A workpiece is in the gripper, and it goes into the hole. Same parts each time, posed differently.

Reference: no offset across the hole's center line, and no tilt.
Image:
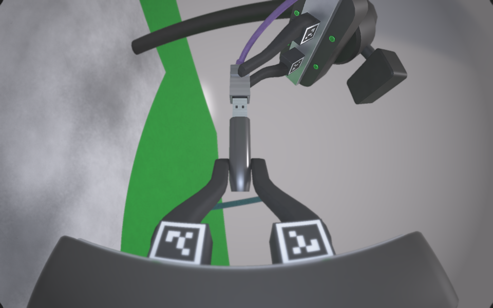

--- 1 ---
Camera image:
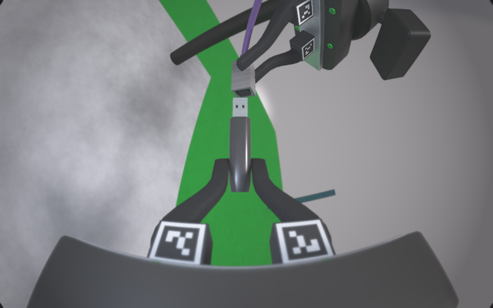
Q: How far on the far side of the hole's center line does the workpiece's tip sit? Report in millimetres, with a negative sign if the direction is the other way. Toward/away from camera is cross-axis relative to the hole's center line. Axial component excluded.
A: -1

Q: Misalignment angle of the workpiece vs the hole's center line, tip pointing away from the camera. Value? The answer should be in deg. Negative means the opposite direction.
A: -1
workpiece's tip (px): (240, 100)

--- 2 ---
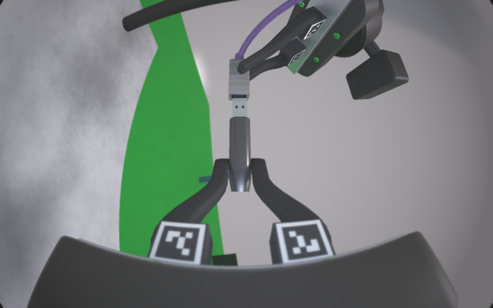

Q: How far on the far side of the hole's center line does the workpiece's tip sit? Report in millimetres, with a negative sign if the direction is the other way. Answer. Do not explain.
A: +2

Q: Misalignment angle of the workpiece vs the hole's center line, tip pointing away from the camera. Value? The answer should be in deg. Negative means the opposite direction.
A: +9
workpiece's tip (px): (239, 101)

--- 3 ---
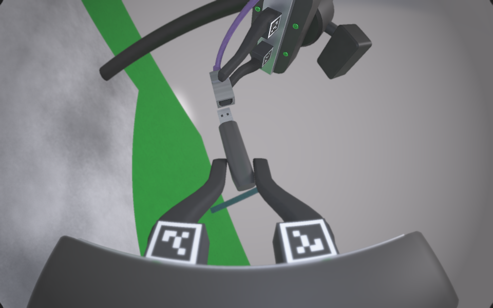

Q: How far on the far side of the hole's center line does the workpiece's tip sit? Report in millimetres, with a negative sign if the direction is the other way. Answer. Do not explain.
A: +3

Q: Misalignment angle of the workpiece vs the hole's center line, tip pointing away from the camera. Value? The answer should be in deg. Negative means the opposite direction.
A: +20
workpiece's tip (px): (223, 112)

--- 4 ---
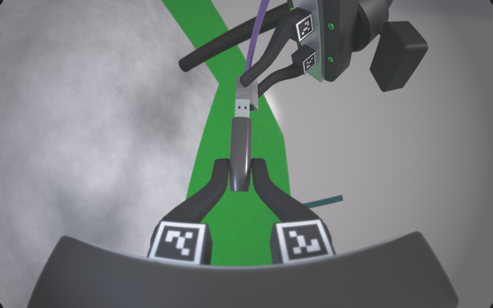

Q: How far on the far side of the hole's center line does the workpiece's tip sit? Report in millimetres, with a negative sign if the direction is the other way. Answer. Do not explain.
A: -9

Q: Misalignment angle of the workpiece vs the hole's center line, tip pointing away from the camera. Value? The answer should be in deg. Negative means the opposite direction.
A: +2
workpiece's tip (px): (242, 102)

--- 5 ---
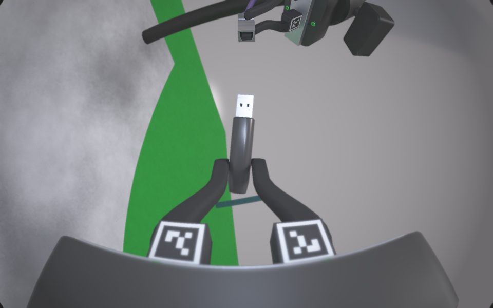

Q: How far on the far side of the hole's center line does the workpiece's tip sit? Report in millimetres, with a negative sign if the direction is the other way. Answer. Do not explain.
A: -1

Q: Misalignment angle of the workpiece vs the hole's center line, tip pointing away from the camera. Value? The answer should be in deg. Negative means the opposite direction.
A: -14
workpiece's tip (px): (246, 96)

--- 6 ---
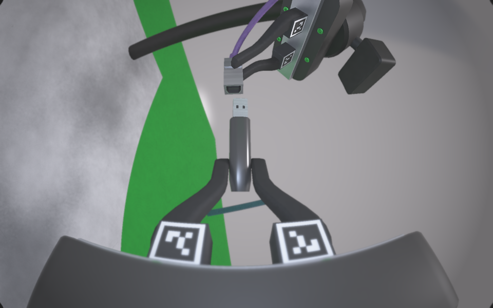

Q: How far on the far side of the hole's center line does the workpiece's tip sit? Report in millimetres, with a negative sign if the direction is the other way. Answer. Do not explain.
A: -2

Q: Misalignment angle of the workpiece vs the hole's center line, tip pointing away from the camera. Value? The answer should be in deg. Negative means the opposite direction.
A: -2
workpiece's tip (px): (239, 101)
